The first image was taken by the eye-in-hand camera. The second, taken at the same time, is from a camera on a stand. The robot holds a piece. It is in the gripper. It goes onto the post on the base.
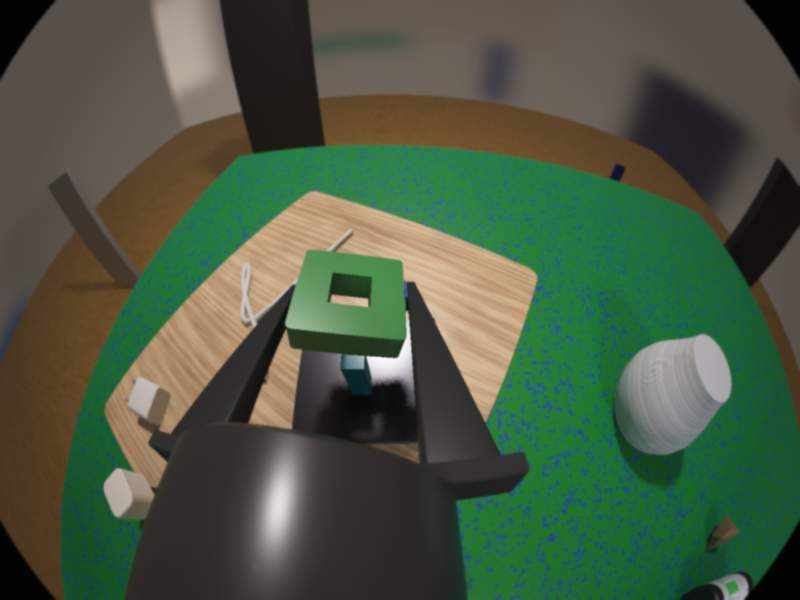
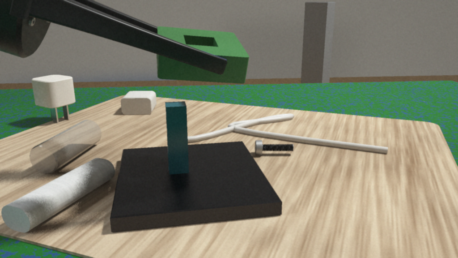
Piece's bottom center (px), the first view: [348, 311]
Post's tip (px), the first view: [352, 358]
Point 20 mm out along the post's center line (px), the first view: [346, 340]
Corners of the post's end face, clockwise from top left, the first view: [341, 347], [364, 347], [363, 369], [340, 369]
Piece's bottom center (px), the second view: [198, 66]
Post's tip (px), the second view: [175, 104]
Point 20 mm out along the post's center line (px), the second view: [174, 71]
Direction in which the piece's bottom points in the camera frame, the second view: [-0.13, 0.87, 0.47]
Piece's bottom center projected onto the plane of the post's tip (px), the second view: [199, 103]
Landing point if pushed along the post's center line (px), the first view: [354, 334]
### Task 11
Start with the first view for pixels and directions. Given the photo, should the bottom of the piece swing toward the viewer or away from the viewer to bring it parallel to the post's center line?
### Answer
Away
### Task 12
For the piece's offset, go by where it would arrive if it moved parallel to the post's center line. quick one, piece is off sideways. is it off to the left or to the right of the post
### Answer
to the right
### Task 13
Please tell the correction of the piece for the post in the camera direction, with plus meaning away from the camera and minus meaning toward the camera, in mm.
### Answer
-14 mm
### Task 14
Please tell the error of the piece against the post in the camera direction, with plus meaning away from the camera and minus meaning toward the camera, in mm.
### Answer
+14 mm
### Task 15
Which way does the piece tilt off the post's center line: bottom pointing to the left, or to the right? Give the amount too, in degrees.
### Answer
Left, 13 deg
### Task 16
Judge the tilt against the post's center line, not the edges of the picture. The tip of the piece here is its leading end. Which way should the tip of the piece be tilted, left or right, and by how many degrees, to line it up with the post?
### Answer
Right, 13 degrees
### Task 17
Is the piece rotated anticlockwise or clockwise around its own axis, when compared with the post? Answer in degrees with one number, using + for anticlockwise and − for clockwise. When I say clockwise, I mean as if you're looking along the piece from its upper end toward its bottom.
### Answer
0
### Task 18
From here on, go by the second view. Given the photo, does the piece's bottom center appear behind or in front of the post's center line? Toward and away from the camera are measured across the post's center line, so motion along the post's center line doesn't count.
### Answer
Behind
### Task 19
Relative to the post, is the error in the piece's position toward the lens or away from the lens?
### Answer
Away from the lens
